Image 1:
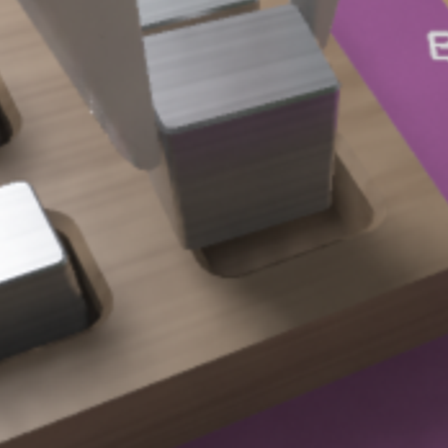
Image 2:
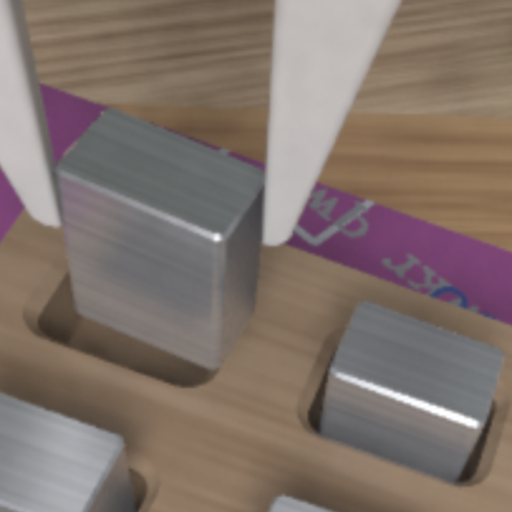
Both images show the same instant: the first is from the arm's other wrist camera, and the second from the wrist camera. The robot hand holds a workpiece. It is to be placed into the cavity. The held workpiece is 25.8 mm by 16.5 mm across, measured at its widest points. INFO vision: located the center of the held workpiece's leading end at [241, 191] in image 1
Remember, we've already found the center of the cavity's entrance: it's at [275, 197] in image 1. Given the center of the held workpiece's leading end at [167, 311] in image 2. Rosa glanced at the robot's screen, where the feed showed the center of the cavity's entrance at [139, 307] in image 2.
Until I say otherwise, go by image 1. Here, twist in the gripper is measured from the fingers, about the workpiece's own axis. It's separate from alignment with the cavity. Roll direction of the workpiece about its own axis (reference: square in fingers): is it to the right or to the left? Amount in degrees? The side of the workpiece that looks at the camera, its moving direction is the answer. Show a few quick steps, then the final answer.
Across its lower end, its midline runs from [168, 212] to [310, 171]
Square in the fingers, that would run from [184, 234] to [293, 151]
So it's rolled about 23° to the left
Answer: Left, 23 degrees
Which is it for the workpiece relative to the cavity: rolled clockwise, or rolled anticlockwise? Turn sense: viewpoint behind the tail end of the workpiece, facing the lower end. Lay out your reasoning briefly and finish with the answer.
Across its lower end, its midline runs from [168, 212] to [310, 171]
Matched to the cavity, that would run from [169, 215] to [308, 168]
So it's rolled about 3° clockwise
Answer: Clockwise
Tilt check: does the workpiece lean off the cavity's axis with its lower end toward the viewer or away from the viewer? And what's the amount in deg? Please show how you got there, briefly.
Lower end at [241, 191]
20 mm back along its center line: [235, 100]
If it were straight, that would be at [234, 93]
The difference has a component of 6.5 px toward the viewer
At about 5.21 px/mm, that's 6.5 / 5.21 = 1.2 mm
Its tail end leans asin(1.2 / 20) = 3° that way, so its lower end points away from the viewer
Answer: Away, 3 degrees
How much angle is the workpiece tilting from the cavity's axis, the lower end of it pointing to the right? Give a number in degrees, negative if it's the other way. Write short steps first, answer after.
Lower end at [241, 191]
20 mm back along its center line: [235, 100]
If it were straight, that would be at [234, 93]
The difference has a component of 1.0 px to the right
At about 7.15 px/mm, that's 1.0 / 7.15 = 0.1 mm
Its tail end leans asin(0.1 / 20) = 0° that way
Answer: 0
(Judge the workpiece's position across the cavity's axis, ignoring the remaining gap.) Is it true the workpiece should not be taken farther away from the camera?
No
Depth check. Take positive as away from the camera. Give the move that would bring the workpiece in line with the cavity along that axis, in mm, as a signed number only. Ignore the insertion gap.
+1.4
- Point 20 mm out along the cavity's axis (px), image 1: [273, 103]
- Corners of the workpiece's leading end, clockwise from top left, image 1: [150, 175], [291, 136], [329, 207], [186, 251]
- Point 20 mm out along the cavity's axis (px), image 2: [127, 212]
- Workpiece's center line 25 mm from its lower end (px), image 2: [164, 179]
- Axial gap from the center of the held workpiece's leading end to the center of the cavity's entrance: 2.8 mm
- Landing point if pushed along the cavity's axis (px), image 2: [168, 322]
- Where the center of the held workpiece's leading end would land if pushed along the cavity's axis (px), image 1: [241, 203]
